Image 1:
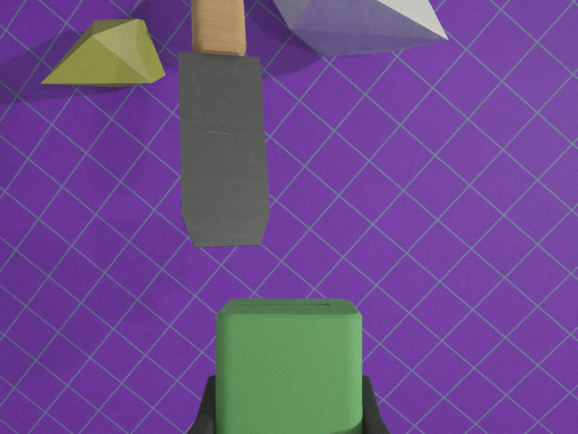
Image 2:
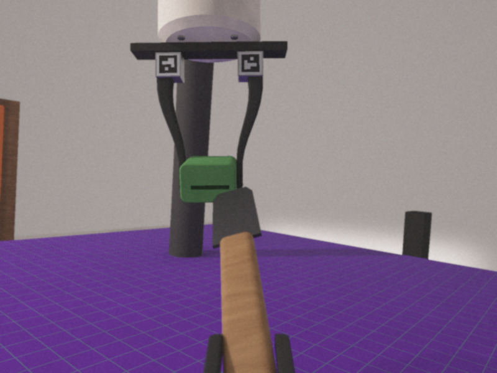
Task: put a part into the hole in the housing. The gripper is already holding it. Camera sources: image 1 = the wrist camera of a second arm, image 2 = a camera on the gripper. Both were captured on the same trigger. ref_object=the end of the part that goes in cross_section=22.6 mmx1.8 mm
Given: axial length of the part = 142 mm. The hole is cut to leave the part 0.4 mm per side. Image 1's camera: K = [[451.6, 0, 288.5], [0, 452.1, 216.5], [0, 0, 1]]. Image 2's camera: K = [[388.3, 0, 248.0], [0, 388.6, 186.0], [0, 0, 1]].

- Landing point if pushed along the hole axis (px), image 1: (227, 304)
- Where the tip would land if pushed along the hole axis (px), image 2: (233, 185)

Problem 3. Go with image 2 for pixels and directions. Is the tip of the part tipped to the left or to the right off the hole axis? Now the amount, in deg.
4.4 deg left

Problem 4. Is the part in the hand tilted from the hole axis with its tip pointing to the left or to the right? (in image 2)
Left
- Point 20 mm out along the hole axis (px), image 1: (283, 225)
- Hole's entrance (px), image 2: (209, 187)
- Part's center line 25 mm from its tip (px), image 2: (234, 211)
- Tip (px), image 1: (227, 246)

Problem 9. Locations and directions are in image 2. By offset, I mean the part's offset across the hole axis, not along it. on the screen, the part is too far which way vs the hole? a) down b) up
b

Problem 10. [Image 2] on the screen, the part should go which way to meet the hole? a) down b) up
a

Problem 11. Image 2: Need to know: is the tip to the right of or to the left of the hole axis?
Right

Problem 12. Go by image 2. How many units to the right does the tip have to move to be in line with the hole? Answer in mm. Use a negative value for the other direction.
-14.2
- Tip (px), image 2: (232, 190)
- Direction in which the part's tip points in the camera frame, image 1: [0.07, 0.97, -0.22]

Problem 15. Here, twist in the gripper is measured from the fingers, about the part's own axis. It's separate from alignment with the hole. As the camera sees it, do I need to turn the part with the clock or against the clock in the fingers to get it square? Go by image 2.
with

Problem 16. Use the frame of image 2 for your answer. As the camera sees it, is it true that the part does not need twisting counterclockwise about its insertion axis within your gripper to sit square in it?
Yes
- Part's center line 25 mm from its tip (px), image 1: (223, 153)

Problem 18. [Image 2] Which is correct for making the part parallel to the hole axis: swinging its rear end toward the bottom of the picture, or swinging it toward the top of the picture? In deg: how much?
11.3 deg up

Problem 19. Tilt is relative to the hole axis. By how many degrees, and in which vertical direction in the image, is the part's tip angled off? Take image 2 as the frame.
11.3° up
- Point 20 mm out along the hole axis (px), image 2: (206, 195)
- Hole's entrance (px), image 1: (283, 304)

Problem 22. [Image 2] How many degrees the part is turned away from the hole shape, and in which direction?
14.8° counterclockwise

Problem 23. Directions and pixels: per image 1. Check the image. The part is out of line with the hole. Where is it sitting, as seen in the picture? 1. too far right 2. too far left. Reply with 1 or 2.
2

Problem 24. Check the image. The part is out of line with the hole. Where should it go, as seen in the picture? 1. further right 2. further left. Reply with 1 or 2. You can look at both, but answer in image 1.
1

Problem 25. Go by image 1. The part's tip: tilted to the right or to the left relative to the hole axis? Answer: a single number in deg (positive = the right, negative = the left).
3.4
